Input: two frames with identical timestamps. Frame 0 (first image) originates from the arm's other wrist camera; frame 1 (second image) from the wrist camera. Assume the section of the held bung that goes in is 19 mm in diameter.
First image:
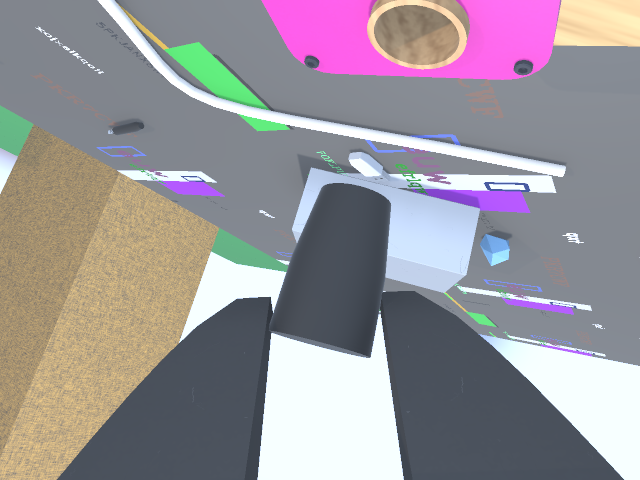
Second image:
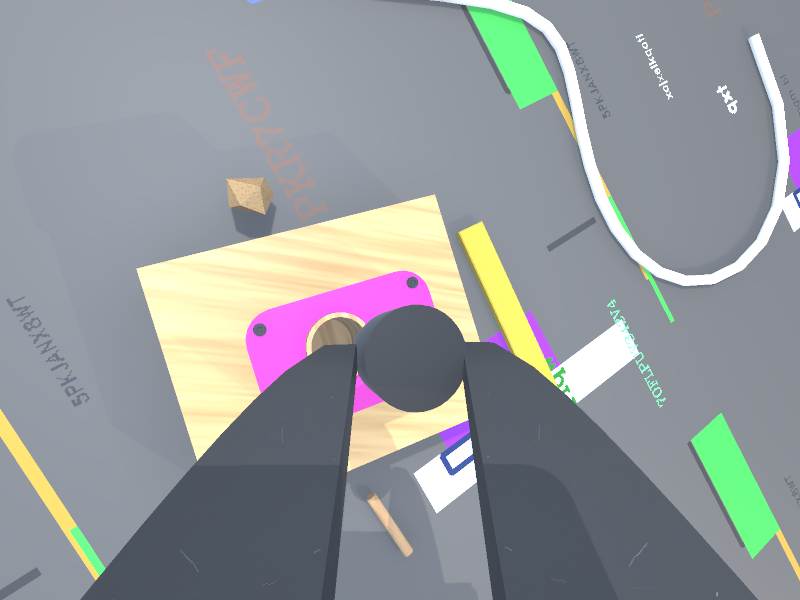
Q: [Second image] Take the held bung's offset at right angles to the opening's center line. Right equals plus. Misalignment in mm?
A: 3.2 mm
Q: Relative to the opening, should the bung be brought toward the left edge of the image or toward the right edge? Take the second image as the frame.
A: It should be brought toward the left edge.
